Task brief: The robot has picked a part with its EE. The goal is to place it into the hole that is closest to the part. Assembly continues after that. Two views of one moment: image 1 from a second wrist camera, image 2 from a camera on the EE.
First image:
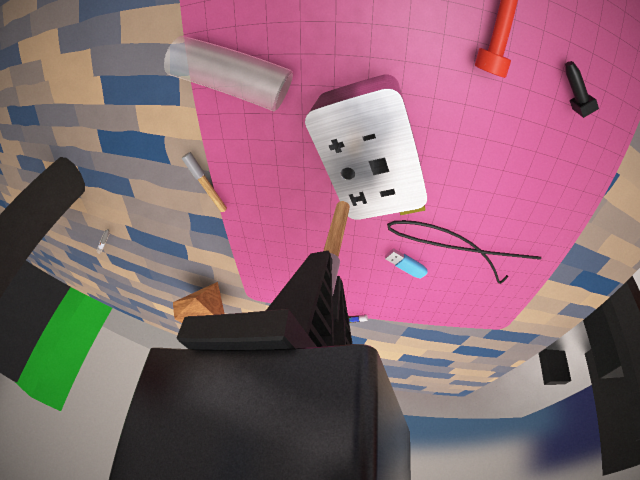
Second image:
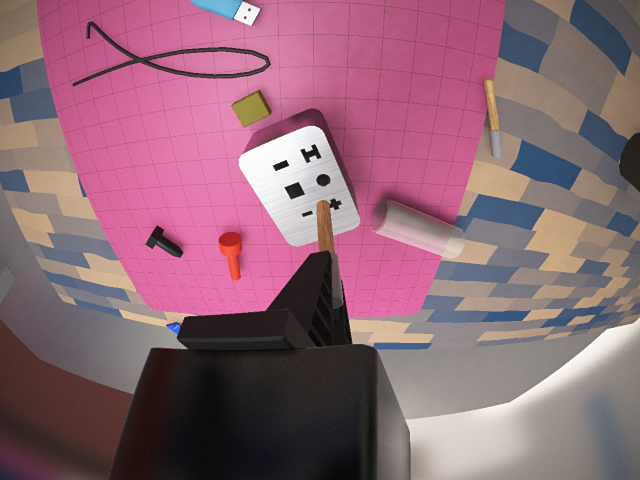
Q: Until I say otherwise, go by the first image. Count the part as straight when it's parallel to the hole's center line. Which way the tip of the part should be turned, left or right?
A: It should be turned to the left.
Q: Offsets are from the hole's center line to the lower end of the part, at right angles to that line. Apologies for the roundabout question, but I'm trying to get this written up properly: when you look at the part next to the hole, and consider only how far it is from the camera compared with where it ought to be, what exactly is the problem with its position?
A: It's too far from the camera
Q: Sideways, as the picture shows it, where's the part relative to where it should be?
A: Too far right
